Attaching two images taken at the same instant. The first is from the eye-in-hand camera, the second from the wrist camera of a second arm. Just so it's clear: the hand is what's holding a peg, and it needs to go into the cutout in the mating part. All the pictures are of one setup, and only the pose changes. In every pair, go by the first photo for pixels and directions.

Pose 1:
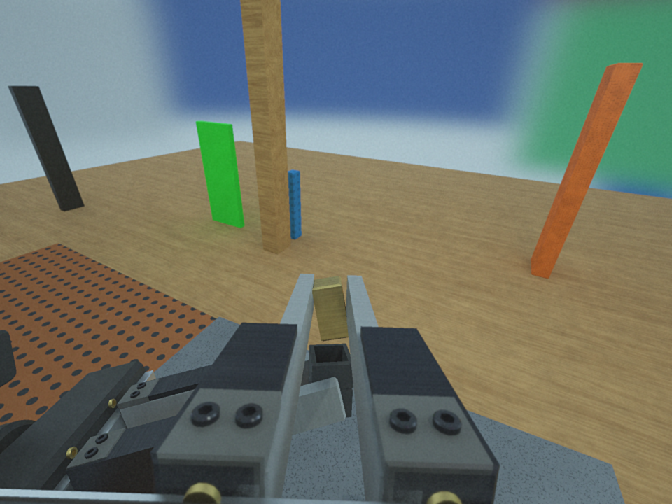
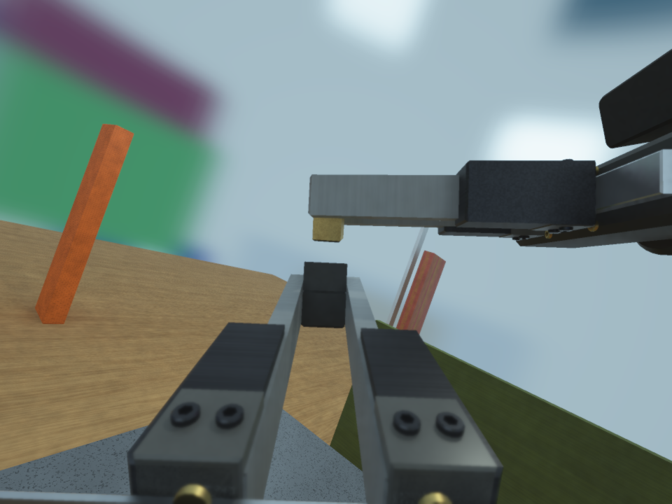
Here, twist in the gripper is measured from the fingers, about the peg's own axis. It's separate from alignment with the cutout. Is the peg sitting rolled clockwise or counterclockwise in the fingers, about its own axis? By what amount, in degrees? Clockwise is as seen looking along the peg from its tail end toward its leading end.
0 degrees
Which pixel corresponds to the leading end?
(335, 333)
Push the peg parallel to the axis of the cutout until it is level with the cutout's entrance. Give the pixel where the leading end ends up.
(334, 354)
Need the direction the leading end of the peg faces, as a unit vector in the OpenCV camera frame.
[0.16, 0.96, 0.21]

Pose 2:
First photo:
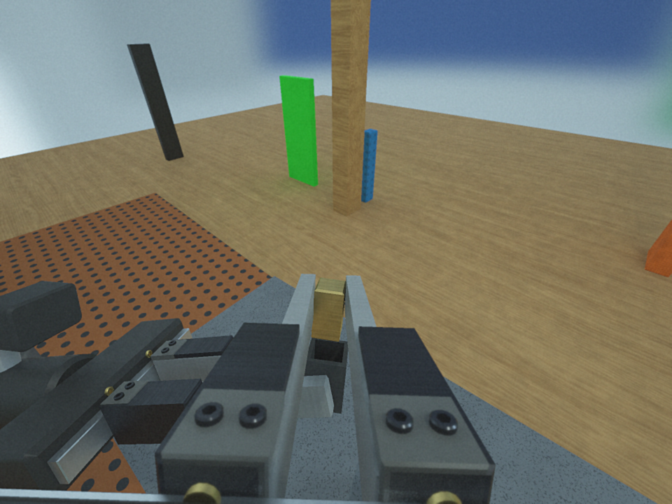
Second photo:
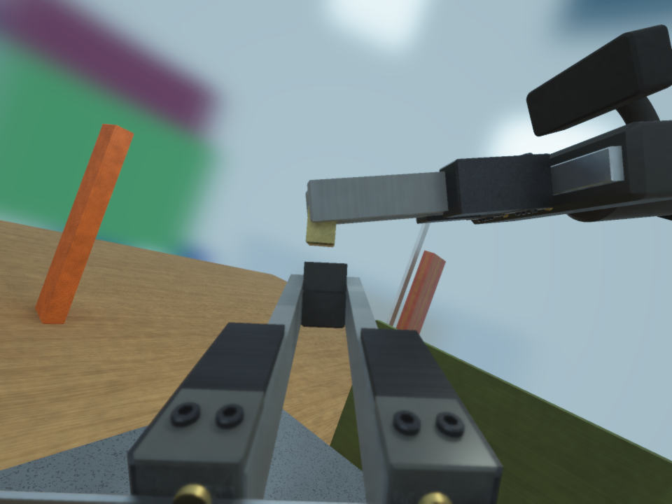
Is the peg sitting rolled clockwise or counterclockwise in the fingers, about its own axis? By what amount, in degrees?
clockwise, 8 degrees
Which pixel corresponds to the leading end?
(327, 332)
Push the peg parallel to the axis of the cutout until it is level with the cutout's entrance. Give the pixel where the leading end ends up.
(326, 346)
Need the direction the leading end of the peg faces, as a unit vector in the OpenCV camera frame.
[-0.08, 0.93, 0.36]

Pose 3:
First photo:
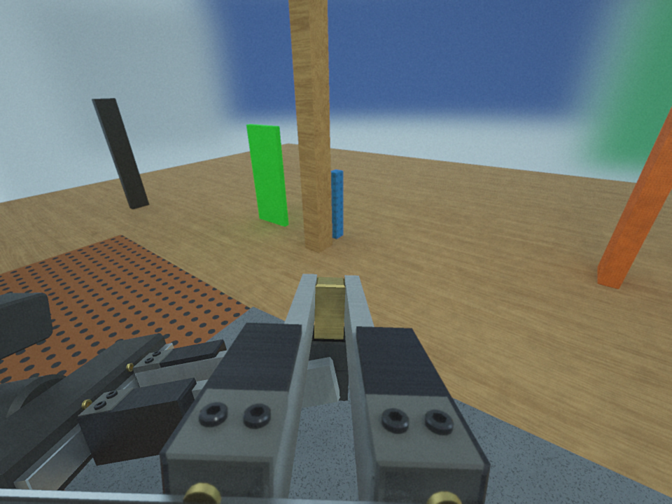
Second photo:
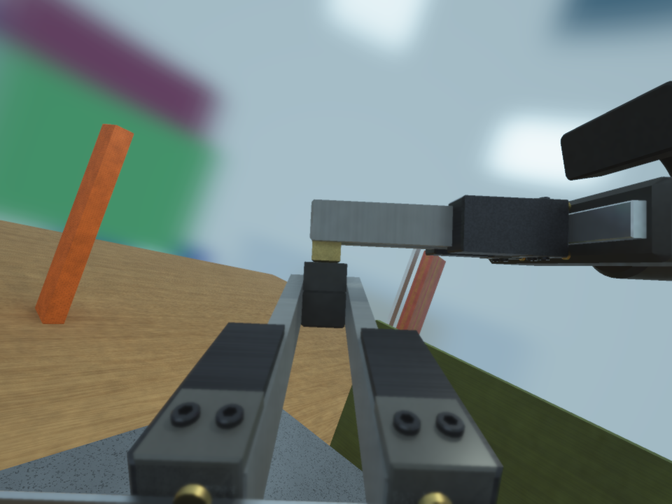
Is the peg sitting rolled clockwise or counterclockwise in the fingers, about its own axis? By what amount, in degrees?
0 degrees
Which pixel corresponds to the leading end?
(328, 333)
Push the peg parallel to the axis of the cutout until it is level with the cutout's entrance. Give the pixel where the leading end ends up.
(328, 334)
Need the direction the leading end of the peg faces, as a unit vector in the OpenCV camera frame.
[-0.03, 0.98, 0.19]

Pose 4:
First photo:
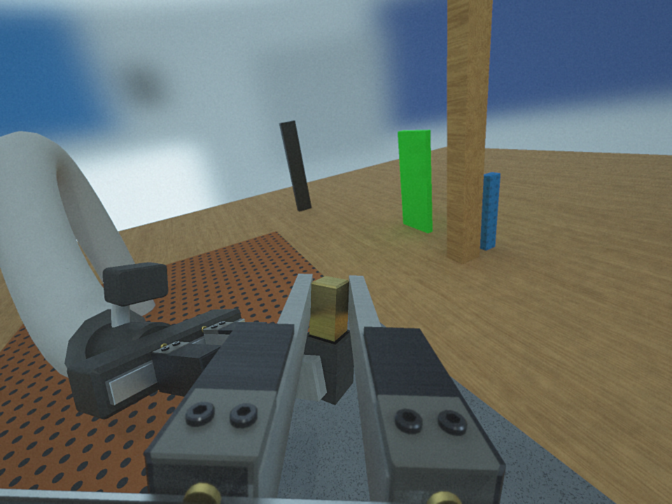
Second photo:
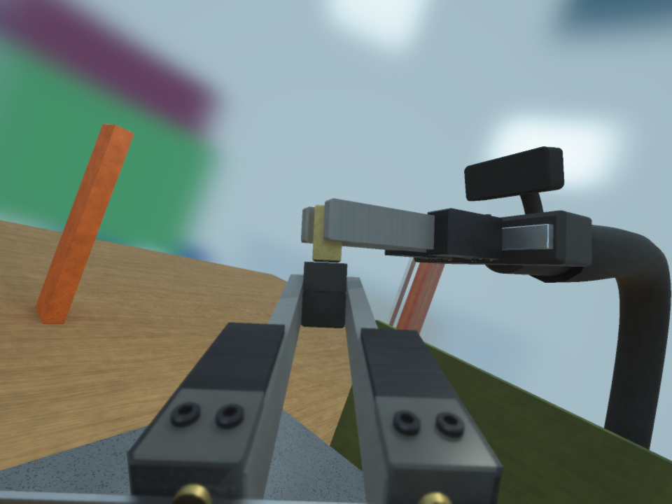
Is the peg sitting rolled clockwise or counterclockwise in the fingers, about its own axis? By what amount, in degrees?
clockwise, 28 degrees
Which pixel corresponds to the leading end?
(328, 333)
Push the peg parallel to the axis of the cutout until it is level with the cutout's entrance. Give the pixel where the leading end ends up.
(328, 334)
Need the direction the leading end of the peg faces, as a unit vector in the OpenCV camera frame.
[-0.03, 0.98, 0.19]
